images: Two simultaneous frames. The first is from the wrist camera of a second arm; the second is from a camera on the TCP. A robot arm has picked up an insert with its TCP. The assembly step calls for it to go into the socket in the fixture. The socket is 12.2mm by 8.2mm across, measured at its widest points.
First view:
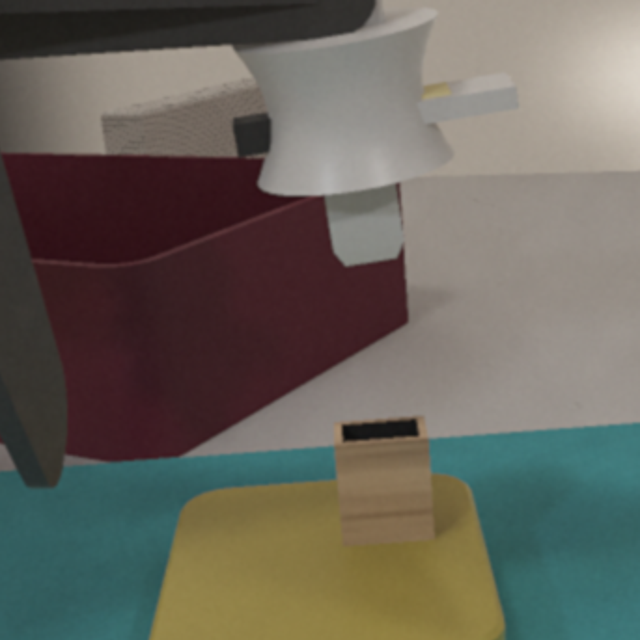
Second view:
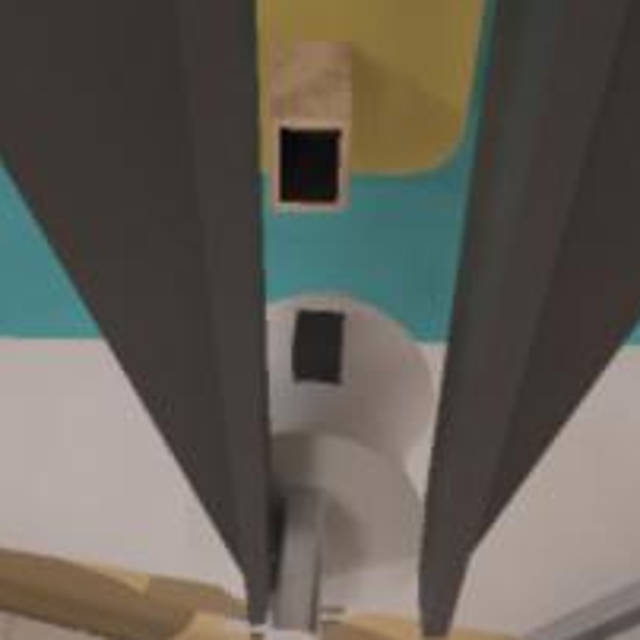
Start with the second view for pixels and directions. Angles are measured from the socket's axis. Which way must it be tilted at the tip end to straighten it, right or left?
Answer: left
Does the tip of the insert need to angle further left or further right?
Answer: Further left
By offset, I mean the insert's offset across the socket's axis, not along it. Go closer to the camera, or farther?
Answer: Closer.
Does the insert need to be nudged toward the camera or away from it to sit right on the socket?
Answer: Toward it
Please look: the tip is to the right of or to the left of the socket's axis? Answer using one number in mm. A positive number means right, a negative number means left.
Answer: 2.5
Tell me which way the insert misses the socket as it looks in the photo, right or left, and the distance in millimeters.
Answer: Right, 2.5 millimeters
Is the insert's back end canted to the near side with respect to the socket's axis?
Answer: Yes
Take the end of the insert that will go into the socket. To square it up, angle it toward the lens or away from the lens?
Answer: Toward the lens
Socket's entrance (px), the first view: (380, 430)
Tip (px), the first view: (370, 256)
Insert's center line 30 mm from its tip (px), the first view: (339, 61)
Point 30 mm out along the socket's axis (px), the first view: (366, 245)
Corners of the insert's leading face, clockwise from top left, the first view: (344, 255), (394, 247), (396, 257), (345, 266)
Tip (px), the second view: (330, 317)
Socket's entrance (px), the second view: (309, 166)
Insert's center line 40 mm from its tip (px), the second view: (301, 573)
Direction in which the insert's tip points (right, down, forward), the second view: [0.09, -0.78, 0.62]
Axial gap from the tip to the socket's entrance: 27.7 mm
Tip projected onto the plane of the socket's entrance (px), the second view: (327, 170)
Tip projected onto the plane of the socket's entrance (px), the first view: (382, 424)
